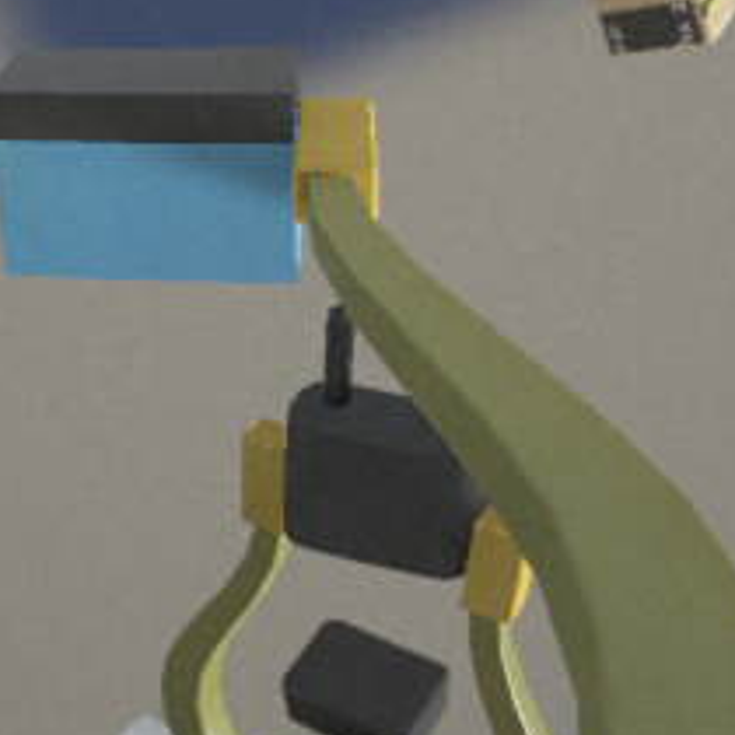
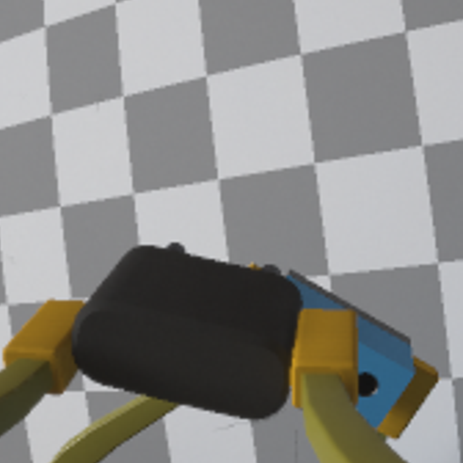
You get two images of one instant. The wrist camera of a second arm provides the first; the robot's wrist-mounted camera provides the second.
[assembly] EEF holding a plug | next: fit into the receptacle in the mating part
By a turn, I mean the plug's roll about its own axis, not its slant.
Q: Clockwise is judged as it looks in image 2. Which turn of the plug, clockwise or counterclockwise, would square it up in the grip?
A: counterclockwise

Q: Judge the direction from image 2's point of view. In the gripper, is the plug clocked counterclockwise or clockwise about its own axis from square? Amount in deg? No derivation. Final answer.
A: clockwise, 12 degrees

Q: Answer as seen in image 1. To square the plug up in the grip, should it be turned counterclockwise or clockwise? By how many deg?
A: clockwise, 12 degrees

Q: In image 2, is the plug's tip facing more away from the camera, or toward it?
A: away

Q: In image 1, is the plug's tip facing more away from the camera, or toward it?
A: toward

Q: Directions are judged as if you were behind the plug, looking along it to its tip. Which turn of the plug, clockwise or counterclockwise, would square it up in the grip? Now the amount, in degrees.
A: counterclockwise, 12 degrees
